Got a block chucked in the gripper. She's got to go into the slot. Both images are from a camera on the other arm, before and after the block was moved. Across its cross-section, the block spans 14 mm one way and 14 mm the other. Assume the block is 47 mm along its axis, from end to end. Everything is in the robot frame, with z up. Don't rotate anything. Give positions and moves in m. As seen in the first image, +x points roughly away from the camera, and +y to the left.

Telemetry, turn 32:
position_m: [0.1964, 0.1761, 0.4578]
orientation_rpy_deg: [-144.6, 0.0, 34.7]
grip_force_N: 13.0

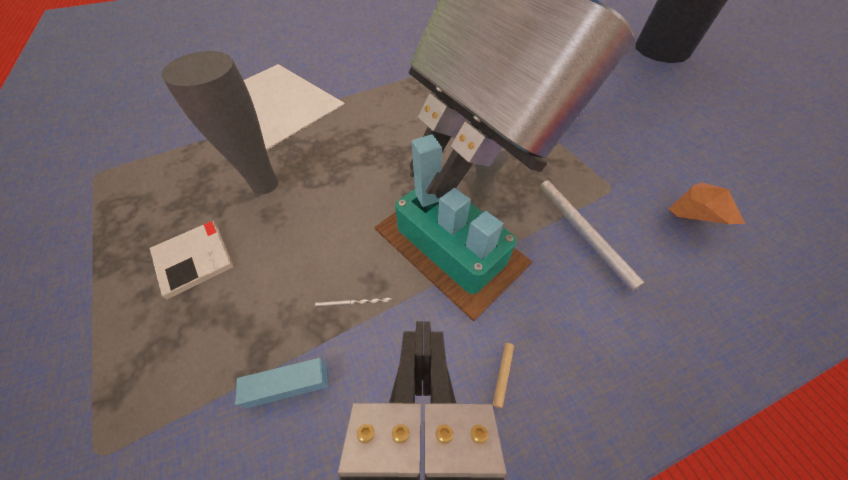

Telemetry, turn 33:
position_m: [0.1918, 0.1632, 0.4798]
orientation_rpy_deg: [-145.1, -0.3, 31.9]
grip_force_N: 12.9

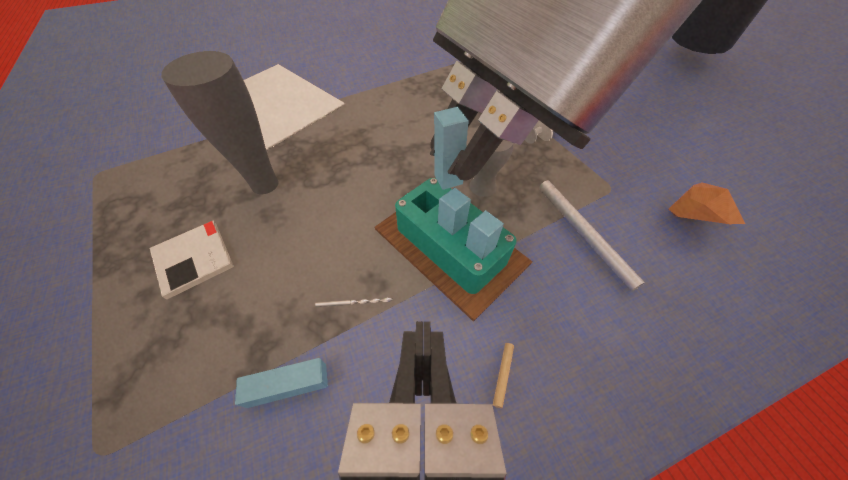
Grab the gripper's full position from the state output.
[0.1918, 0.1632, 0.4798]
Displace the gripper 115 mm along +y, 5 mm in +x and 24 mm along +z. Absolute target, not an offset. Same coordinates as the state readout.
[0.1968, 0.2782, 0.5038]
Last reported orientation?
[-145.1, -0.3, 31.9]
